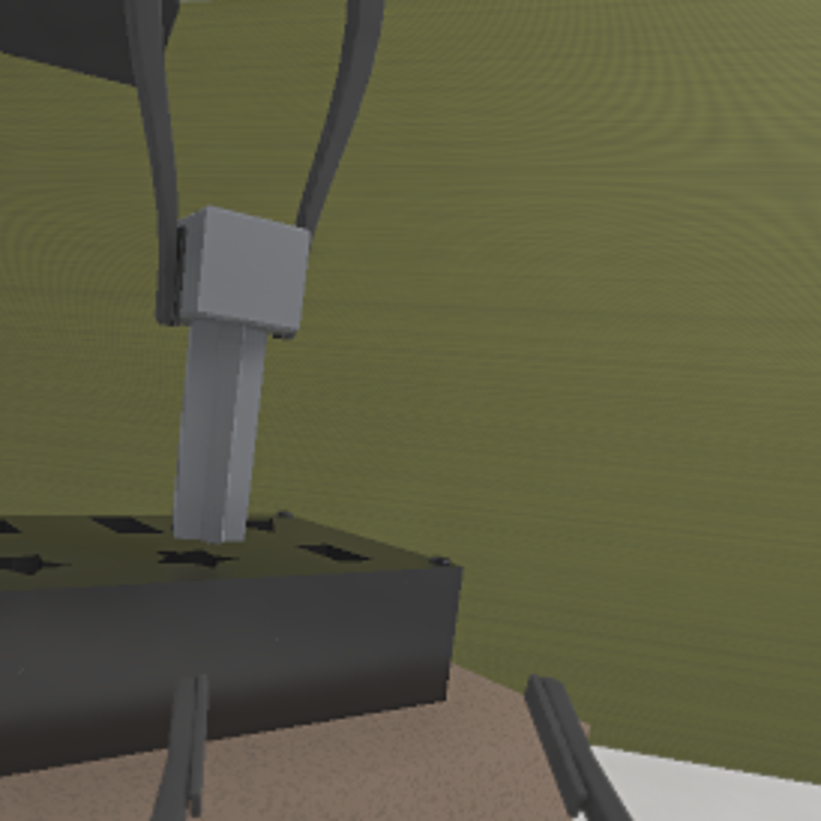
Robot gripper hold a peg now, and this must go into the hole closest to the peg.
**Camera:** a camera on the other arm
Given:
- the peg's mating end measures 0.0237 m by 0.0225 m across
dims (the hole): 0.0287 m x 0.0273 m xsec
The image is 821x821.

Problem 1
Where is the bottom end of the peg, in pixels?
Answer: (204, 536)

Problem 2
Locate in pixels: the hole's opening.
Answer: (193, 557)

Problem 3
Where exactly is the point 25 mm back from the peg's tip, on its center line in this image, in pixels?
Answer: (212, 455)

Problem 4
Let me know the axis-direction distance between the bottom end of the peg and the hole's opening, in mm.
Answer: 7

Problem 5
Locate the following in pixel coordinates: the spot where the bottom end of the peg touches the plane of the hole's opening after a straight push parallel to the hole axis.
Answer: (203, 558)

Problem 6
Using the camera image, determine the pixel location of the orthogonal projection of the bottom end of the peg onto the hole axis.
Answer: (194, 536)

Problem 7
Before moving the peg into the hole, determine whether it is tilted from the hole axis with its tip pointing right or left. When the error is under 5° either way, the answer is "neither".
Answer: neither

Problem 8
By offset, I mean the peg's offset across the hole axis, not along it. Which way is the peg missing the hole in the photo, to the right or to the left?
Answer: It's missing it to the right.

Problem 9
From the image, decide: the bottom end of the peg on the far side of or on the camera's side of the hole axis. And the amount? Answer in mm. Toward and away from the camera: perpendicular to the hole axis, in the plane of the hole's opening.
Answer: Can't tell exactly from this view: probably between 14 mm to the camera's side and 5 mm to the far side. I'd look again from closer, or from another side.

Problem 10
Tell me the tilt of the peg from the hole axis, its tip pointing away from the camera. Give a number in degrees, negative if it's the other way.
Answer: -1.1

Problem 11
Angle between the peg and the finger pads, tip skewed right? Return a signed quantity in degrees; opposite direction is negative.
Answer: -2.6

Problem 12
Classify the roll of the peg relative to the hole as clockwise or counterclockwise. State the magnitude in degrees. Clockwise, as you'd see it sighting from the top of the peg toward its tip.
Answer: 3.5° clockwise

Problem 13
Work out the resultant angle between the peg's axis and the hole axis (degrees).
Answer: 2.3
